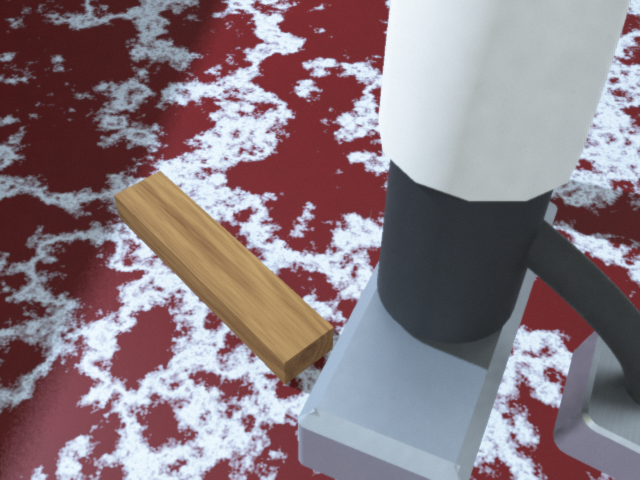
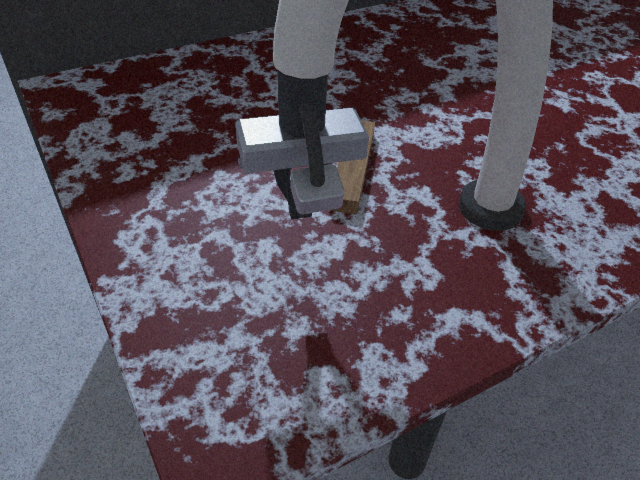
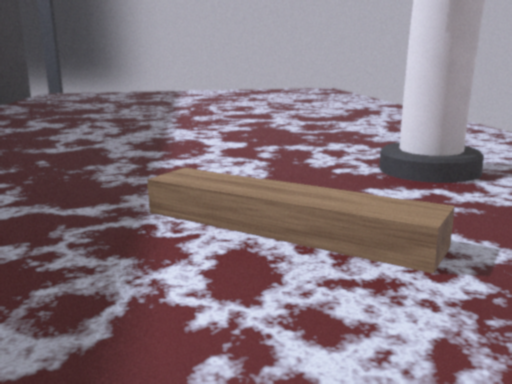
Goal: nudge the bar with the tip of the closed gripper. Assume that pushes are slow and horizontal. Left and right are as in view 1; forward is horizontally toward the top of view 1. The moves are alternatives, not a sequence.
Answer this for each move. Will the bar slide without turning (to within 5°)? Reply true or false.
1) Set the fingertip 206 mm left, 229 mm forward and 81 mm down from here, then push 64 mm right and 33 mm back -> false
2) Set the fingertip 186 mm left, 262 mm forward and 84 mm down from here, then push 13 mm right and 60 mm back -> false
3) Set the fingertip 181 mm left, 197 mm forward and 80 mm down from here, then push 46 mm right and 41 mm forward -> false
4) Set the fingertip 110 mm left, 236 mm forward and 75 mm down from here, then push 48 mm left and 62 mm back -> false
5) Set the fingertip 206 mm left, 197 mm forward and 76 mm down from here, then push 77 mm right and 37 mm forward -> false
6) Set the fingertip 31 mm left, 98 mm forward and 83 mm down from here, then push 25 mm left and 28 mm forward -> true
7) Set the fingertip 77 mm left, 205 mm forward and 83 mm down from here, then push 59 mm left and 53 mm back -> false
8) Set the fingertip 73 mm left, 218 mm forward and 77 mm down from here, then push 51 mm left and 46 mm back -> false
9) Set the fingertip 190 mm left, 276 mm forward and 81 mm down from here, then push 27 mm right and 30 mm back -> true
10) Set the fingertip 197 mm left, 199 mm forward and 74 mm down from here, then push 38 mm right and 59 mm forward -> false
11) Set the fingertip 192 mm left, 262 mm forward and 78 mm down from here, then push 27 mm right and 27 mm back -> true
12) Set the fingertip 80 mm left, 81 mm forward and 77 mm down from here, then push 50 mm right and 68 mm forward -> false
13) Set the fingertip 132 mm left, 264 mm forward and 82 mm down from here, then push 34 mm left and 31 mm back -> false
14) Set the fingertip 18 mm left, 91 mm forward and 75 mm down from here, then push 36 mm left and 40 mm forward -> true
